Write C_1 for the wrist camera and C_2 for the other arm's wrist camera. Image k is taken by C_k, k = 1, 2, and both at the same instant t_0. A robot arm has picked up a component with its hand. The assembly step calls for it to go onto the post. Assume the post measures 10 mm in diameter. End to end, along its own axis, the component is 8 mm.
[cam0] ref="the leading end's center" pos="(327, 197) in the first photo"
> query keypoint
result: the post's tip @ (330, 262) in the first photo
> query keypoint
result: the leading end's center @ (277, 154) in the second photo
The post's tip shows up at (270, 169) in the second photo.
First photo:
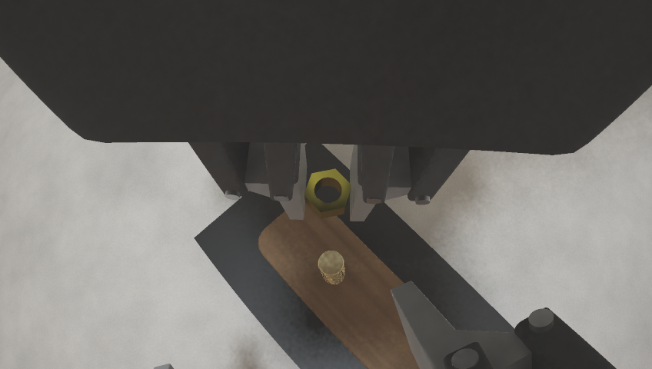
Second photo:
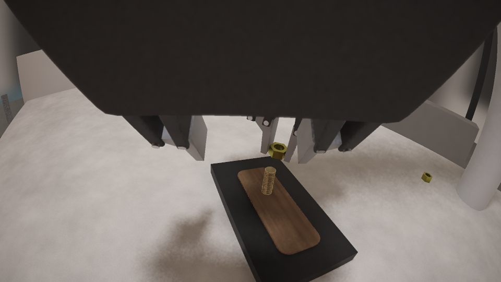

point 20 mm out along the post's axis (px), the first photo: (327, 250)
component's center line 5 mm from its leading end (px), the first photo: (327, 193)
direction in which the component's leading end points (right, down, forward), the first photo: [-0.01, 0.38, 0.92]
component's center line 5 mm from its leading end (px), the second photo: (278, 150)
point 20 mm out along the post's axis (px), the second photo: (273, 149)
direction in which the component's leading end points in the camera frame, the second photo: [-0.15, 0.85, 0.51]
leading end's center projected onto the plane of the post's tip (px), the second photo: (277, 155)
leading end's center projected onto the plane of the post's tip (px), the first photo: (327, 198)
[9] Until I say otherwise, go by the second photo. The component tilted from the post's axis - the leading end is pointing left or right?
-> left
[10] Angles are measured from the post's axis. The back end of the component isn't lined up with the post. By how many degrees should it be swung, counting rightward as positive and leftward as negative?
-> -4°
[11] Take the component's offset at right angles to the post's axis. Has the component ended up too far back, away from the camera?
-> Yes
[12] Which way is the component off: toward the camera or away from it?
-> Away from the camera, 25.7 mm.
